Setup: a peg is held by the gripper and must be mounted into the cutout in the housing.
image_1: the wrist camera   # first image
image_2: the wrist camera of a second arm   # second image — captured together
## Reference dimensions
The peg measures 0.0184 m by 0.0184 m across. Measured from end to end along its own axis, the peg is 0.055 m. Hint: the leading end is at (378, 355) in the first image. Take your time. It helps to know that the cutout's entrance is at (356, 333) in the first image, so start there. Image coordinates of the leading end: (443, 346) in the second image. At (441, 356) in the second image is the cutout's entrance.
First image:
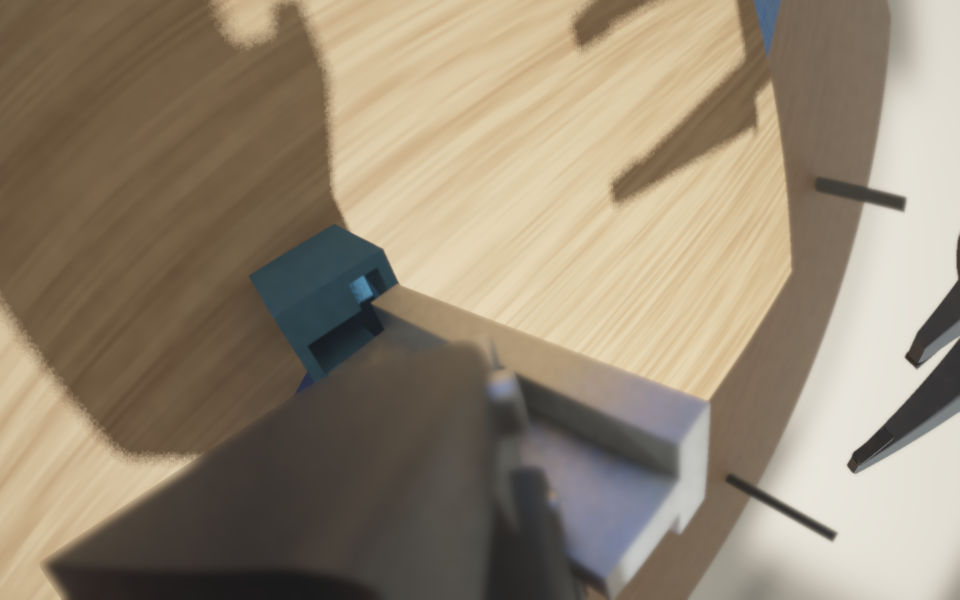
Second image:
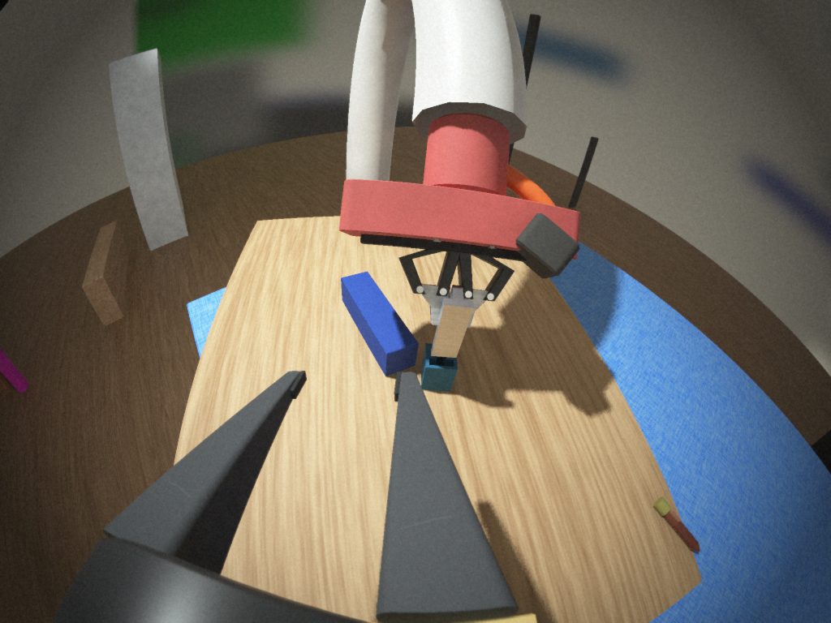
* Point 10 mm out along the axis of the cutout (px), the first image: (377, 352)
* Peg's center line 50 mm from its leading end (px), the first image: (621, 498)
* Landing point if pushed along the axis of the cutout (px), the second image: (441, 355)
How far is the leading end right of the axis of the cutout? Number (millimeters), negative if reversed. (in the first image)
-0.2
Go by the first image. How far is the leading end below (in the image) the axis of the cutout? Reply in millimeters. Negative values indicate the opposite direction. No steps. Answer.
0.1
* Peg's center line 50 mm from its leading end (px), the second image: (456, 301)
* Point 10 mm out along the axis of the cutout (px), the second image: (443, 347)
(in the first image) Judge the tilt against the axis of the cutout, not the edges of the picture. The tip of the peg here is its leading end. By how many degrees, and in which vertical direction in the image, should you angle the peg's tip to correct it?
2° up
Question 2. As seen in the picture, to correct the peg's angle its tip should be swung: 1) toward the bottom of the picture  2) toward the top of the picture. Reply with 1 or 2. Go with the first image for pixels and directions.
2
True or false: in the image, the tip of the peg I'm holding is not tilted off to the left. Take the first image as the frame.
False
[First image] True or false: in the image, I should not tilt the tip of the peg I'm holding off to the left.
True
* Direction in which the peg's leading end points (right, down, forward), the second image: [-0.11, 0.62, 0.78]
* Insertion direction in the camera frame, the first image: [-0.57, -0.29, 0.77]
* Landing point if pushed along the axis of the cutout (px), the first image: (355, 333)
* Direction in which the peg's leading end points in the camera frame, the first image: [-0.66, -0.23, 0.72]
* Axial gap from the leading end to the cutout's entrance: 10.9 mm
